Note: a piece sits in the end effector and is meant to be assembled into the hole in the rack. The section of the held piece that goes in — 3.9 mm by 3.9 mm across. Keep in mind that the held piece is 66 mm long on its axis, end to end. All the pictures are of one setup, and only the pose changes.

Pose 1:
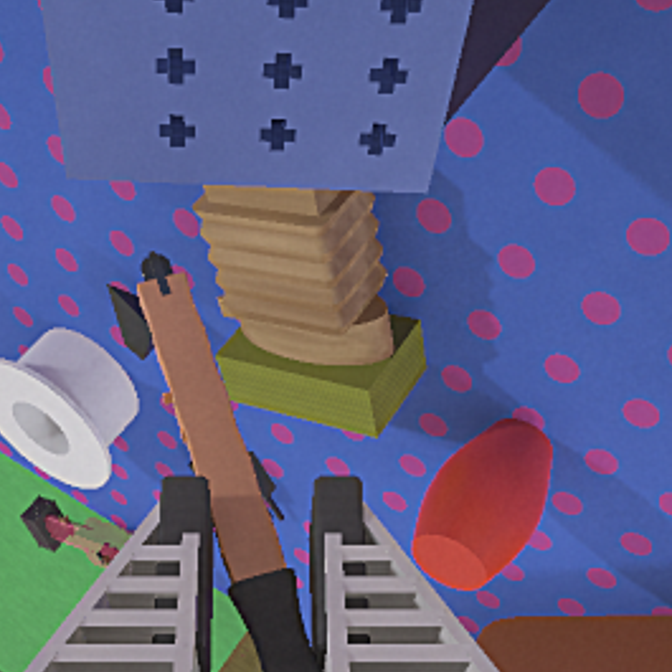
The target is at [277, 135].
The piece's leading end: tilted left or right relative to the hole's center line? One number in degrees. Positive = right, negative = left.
-17

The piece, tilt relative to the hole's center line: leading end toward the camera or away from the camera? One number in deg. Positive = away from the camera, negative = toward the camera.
-1

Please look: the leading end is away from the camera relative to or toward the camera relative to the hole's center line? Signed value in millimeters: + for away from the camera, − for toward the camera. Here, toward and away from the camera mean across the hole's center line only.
15.8

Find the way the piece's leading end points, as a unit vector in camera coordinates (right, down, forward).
[-0.29, -0.85, 0.44]

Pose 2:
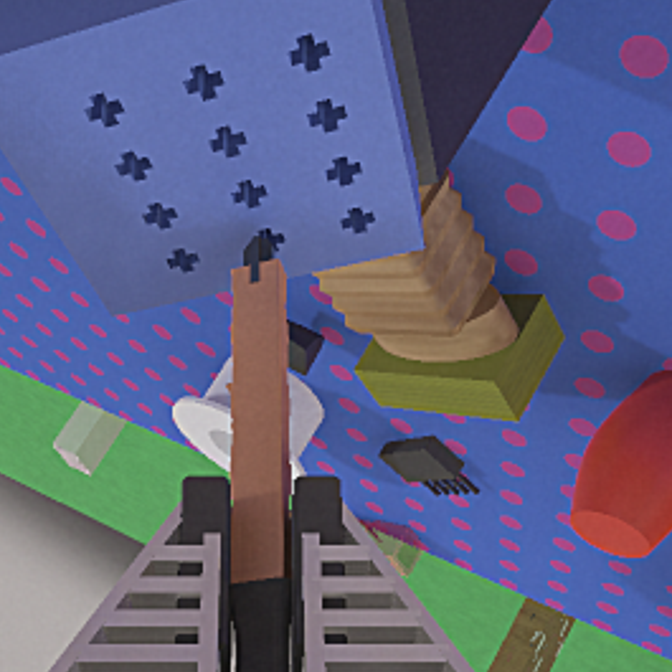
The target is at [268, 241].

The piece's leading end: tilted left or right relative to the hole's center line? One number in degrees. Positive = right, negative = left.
0

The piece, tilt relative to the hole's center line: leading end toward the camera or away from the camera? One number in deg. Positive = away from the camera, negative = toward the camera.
-1

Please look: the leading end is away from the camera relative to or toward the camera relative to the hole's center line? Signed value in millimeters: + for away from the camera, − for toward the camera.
-1.9

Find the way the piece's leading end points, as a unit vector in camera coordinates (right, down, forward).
[-0.01, -0.90, 0.43]

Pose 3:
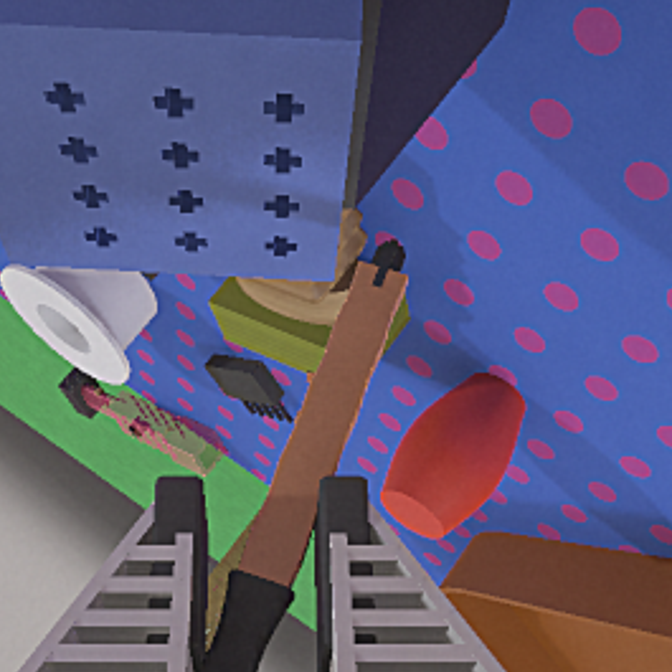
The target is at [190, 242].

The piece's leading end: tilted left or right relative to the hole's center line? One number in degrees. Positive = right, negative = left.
16

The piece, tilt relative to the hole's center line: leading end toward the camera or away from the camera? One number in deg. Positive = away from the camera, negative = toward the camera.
5

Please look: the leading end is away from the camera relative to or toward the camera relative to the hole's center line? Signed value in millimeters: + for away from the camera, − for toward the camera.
-5.8

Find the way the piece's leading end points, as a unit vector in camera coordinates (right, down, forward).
[0.34, -0.87, 0.36]

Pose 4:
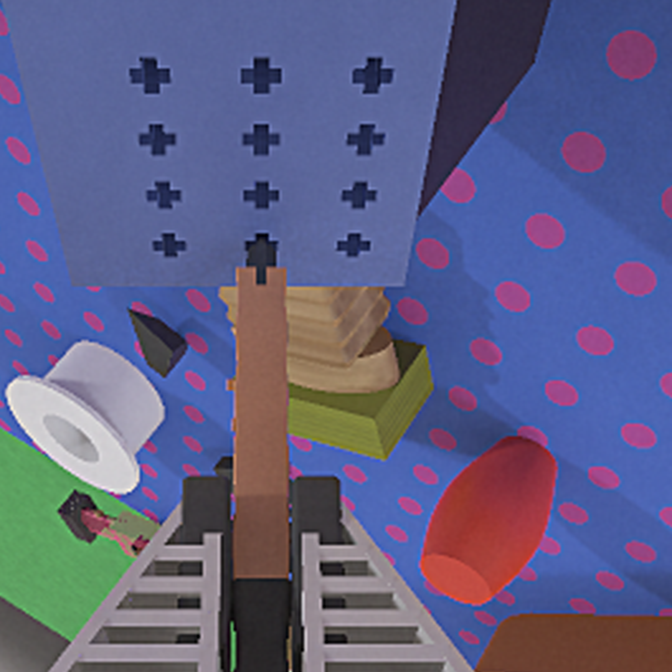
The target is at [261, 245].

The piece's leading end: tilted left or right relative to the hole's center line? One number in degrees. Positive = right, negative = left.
0

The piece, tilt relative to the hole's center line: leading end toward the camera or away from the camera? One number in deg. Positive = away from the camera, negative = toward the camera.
0

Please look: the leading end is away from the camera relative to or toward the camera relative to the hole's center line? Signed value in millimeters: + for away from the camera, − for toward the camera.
0.0

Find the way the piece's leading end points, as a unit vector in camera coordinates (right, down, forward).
[0.00, -0.89, 0.45]
